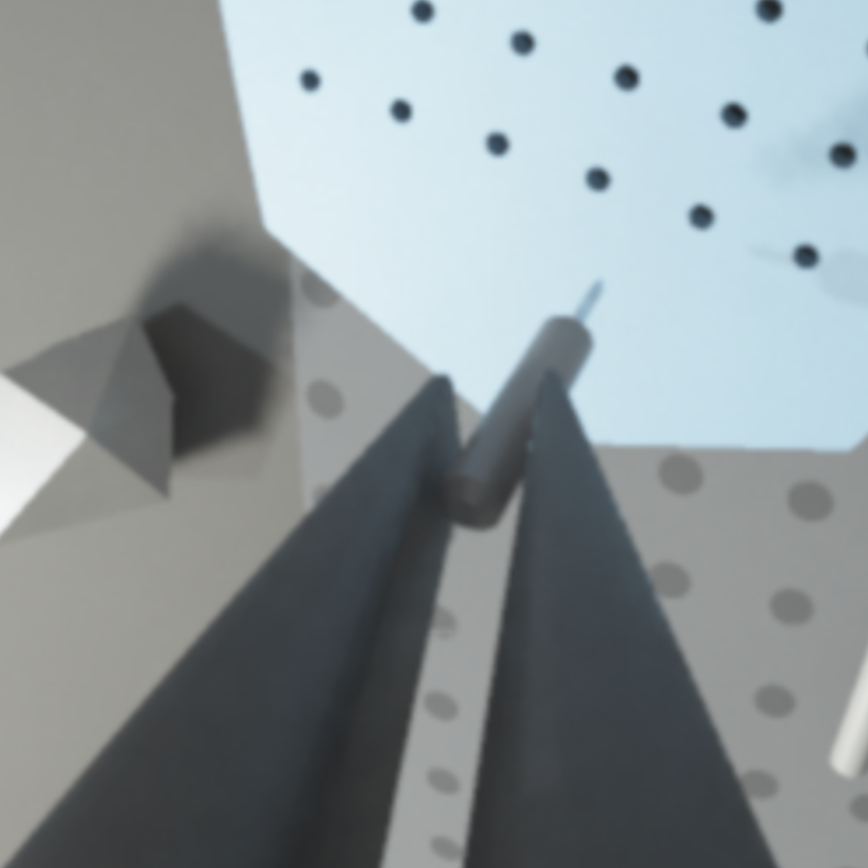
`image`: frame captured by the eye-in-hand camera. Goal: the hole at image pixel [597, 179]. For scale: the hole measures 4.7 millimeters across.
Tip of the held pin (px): [602, 279]
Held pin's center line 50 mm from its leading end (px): [483, 479]
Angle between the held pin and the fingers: 15°
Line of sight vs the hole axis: 24°
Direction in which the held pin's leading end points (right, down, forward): [0.24, -0.57, 0.79]
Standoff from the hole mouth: 20 mm
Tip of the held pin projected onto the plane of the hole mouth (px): [638, 234]
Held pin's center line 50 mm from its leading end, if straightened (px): [478, 434]
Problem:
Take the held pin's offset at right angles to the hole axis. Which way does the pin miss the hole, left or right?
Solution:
right
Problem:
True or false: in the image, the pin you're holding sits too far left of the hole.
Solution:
False
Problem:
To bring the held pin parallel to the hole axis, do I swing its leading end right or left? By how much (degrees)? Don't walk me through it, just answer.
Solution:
0°
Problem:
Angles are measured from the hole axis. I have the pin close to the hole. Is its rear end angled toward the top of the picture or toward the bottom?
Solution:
Bottom
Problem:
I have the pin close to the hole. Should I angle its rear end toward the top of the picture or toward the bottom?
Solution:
Top
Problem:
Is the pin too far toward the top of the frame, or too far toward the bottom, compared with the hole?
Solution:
Too far toward the bottom
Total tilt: 7°
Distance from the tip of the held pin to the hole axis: 11 mm
